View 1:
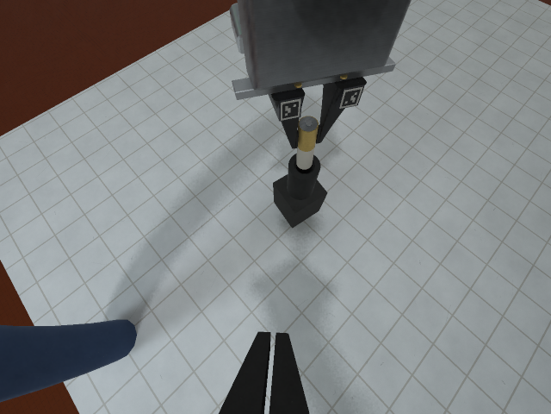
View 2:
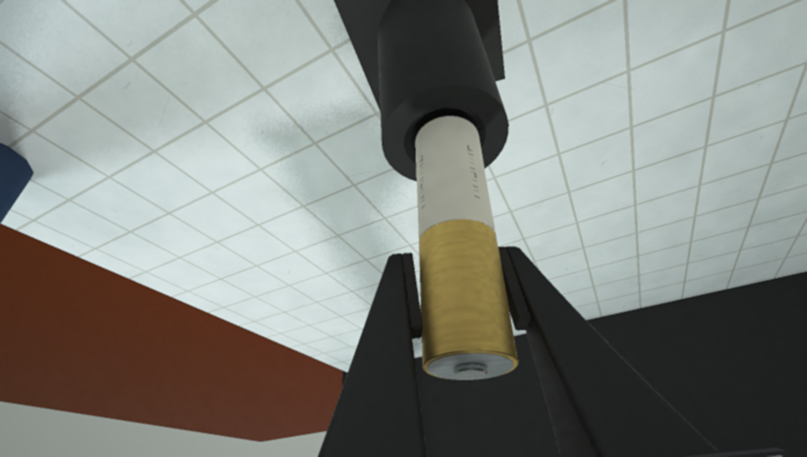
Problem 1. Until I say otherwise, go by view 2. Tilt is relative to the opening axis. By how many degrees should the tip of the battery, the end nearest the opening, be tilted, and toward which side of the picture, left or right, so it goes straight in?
3° to the left
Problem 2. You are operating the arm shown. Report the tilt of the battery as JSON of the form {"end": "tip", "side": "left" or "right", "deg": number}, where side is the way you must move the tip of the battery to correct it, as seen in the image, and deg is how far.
{"end": "tip", "side": "left", "deg": 3}
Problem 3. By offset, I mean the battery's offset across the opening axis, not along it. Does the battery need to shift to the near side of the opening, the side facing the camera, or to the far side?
far
